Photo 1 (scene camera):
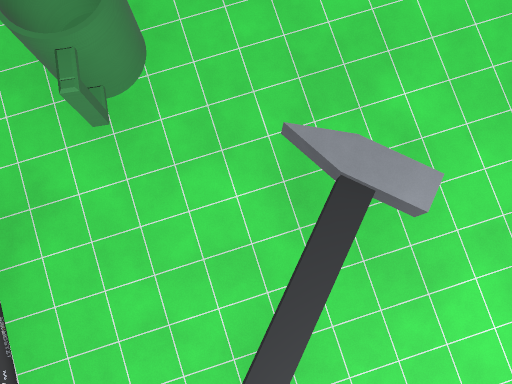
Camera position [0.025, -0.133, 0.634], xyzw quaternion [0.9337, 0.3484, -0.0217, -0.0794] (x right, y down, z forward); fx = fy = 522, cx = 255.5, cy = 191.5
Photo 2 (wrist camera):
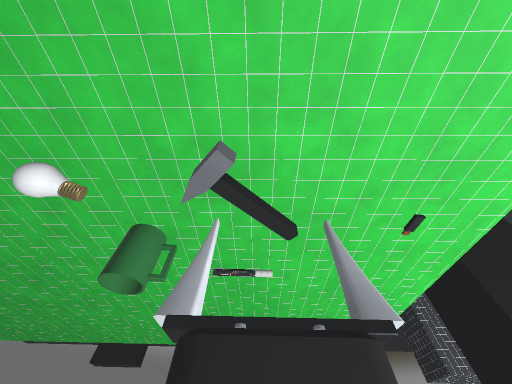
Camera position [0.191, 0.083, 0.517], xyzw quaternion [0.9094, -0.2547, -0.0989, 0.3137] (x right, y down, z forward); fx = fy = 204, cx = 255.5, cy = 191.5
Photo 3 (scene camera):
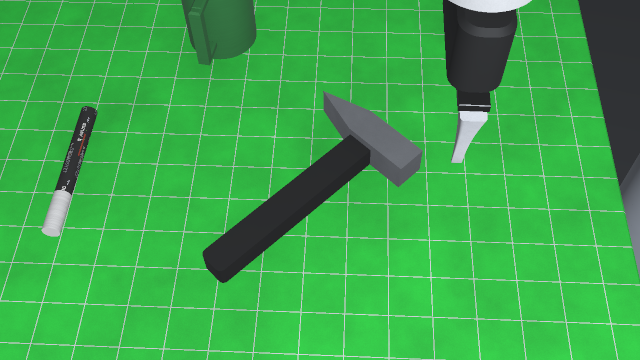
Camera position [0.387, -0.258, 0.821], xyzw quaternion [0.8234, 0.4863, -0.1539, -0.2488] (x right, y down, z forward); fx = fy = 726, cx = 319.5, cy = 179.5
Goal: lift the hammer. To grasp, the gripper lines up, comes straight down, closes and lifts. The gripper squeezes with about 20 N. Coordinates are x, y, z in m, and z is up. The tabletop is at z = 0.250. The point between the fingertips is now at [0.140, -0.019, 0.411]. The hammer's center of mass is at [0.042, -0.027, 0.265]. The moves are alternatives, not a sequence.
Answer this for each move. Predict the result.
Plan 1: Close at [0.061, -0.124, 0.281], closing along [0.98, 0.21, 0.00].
The fingers miss it, and close on air.
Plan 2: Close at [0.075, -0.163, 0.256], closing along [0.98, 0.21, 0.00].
It swings in the fingers, since they grip too far from its center of mass.
